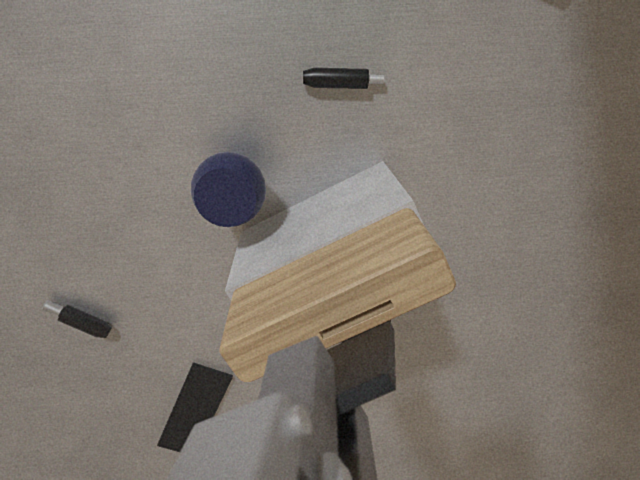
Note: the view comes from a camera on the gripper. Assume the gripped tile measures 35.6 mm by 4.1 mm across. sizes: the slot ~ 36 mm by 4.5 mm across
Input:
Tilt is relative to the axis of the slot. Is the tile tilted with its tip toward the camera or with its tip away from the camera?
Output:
It's tilted 29° with its tip away from the camera.

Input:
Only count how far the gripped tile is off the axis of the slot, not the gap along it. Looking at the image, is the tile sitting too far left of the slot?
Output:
Yes

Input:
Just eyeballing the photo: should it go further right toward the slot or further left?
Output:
It should go further right.

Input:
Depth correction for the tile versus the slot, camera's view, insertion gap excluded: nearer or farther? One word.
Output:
nearer

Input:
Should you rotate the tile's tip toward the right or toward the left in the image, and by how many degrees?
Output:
Toward the left, 6°

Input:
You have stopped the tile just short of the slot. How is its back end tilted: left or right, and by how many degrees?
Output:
Left, 6°

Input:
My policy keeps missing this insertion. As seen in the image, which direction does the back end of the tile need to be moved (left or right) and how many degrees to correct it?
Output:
Right, 6 degrees
